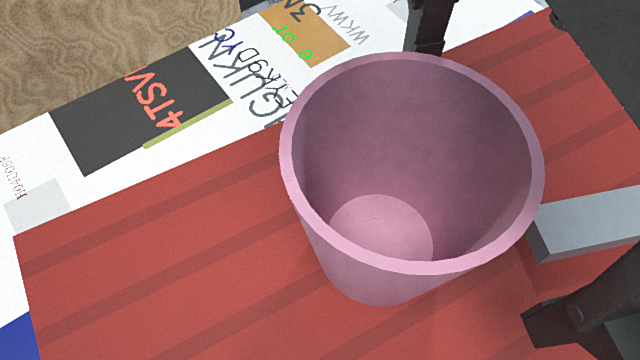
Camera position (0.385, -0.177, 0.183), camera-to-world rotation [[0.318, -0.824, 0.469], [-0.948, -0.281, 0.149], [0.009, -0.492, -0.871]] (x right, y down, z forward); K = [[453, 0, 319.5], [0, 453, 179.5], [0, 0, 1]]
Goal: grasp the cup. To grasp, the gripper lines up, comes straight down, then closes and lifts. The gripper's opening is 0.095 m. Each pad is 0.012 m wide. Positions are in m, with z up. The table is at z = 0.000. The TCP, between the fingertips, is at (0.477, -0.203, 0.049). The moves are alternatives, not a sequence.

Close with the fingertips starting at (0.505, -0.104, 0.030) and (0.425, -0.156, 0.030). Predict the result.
A finger hits the cup on the way in.

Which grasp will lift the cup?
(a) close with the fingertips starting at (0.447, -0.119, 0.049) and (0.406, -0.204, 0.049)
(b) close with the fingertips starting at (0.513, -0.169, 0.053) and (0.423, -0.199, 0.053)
(b)

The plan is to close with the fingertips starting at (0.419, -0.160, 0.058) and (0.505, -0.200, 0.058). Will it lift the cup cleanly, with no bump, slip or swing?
Yes

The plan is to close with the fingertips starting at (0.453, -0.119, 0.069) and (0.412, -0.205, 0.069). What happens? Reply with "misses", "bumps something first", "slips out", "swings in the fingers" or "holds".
slips out

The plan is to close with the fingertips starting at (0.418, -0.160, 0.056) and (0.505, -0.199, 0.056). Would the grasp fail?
No.
